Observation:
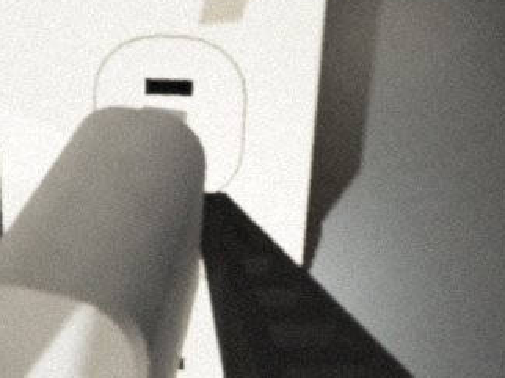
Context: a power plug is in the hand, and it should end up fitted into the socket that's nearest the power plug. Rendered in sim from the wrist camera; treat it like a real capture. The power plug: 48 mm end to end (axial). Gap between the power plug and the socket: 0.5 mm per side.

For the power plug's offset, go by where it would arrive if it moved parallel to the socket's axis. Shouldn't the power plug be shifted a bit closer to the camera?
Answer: No
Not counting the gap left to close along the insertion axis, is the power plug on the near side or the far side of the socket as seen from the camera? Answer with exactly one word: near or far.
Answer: near
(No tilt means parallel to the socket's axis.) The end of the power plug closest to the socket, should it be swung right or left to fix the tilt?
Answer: It should be swung left.
